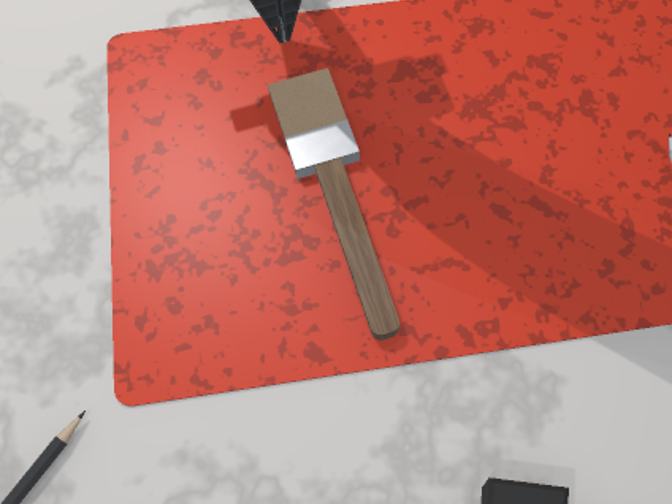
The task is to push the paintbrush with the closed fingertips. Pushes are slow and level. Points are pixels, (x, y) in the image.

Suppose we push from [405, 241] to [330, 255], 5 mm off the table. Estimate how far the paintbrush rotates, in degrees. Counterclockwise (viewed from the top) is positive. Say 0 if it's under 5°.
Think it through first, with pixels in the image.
In the image, it goes mostly left.
The center of mass is at [331, 174].
The push's line passes below the center of mass.
Pushing left, below the center of mass, turns it clockwise.
Answer: -18
